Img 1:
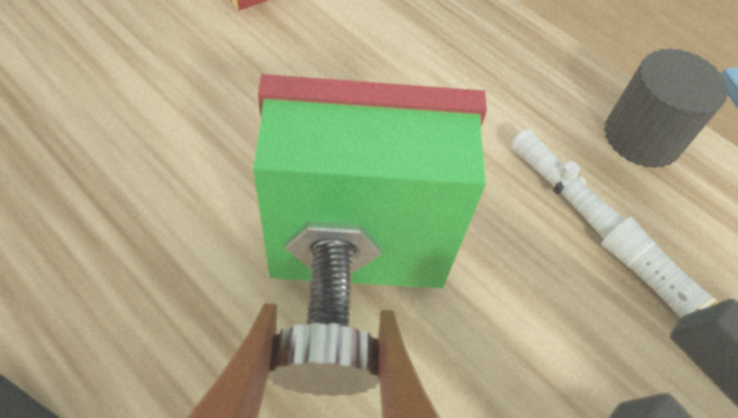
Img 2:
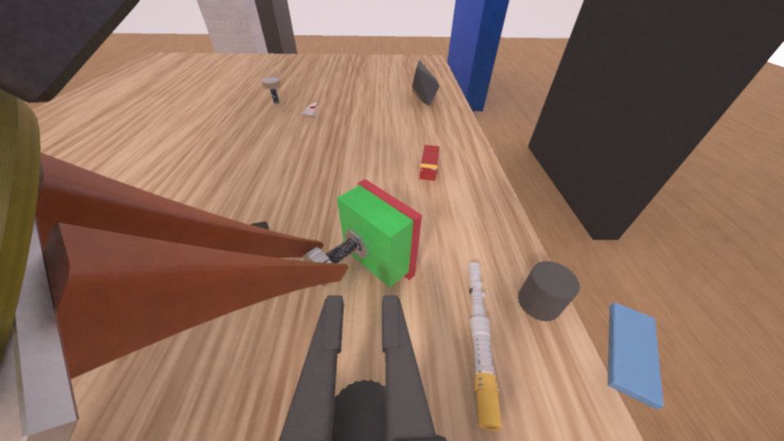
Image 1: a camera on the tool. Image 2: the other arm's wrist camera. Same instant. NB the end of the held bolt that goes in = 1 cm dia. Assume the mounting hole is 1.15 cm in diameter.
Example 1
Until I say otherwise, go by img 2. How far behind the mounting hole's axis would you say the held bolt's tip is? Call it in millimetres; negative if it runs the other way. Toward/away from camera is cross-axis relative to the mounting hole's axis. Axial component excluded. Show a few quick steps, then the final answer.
Img 2: tip at [354, 242], mounting hole at [355, 244]
Img 1: tip at [333, 248], mounting hole at [333, 252]
Let g be the gap along the axis, d the offset away from img 2's camera, and s the offset downward in img 2
s ≈ -1.1 mm
In img 2 it looks -0.4 mm out along the axis: 0.92 g + 0.38 d = -0.4
In img 1 it looks -0.1 mm across the axis (right is positive): -0.58 d + 0.82 s = -0.1
Solving: g = 0.1 mm, d = -1.4 mm
=> -1.4
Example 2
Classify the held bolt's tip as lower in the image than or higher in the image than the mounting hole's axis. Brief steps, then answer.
Tip at [354, 242], mounting hole at [355, 244]
Gap along the axis ≈ 0.2 mm
Pushed straight in, it lands at [354, 242]
Its miss has a component of 1.7 px toward the top of the picture
Scale that way ≈ 1.49 px/mm
Offset = 1.7 / 1.49 = 1.1 mm
=> higher
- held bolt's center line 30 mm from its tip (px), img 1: [324, 370]
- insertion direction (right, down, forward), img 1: [0.03, -0.85, 0.52]
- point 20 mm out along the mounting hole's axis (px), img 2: [331, 261]
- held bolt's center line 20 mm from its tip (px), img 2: [330, 259]
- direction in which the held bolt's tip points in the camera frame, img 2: [0.70, -0.49, 0.52]
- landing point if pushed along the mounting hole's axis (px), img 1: [333, 248]
